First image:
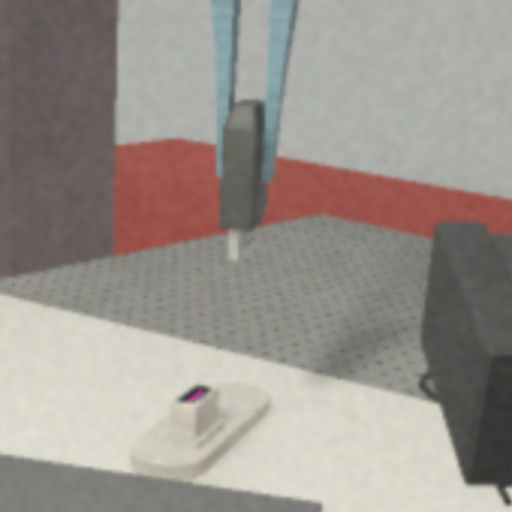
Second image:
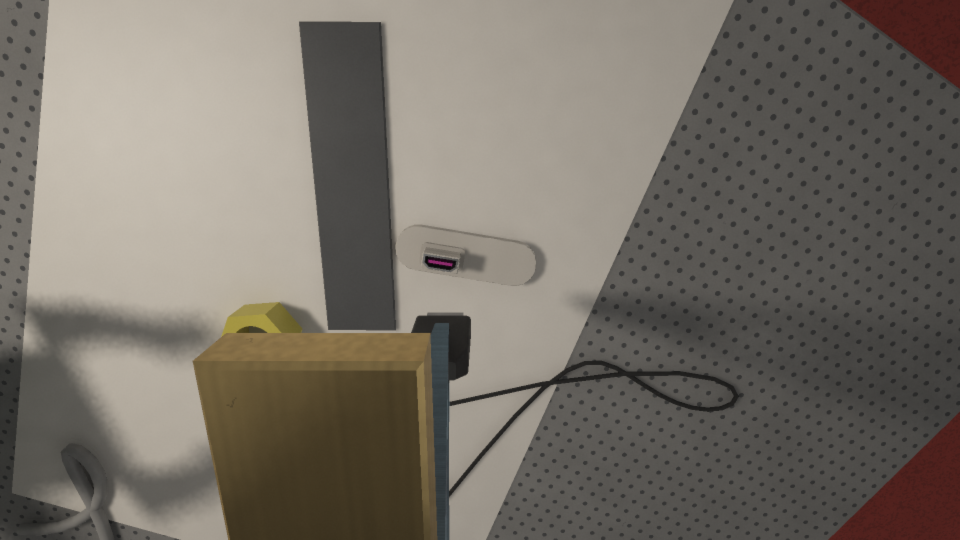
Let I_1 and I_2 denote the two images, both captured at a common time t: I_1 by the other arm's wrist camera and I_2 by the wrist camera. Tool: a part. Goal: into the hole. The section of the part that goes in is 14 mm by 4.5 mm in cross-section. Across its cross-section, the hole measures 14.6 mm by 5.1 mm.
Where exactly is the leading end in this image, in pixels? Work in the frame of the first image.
(241, 254)
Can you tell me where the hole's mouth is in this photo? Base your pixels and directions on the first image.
(195, 394)
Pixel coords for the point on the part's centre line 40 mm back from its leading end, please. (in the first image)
(248, 110)
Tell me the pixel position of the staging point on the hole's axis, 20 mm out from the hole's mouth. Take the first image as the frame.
(198, 327)
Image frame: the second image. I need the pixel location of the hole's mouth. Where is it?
(440, 263)
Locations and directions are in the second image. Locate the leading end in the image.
(445, 317)
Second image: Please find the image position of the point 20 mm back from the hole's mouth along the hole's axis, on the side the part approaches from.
(435, 276)
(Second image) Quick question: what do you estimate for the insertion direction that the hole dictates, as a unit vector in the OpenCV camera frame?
[0.01, -0.29, 0.96]
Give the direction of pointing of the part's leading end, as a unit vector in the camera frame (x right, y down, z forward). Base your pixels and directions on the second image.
[0.01, -0.29, 0.96]
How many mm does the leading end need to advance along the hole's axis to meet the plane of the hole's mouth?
41 mm
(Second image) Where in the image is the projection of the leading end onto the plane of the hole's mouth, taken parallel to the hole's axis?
(452, 284)
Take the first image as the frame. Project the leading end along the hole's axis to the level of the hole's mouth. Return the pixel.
(234, 392)
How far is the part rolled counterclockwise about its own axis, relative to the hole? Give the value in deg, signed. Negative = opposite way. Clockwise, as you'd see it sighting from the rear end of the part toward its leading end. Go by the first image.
9
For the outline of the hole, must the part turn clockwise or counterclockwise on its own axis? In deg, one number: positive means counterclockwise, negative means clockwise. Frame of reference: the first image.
-9
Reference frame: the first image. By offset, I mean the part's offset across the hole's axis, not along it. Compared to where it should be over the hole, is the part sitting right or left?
right
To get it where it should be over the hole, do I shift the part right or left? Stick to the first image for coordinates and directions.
left
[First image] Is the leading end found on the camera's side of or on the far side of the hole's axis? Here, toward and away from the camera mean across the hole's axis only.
Far side
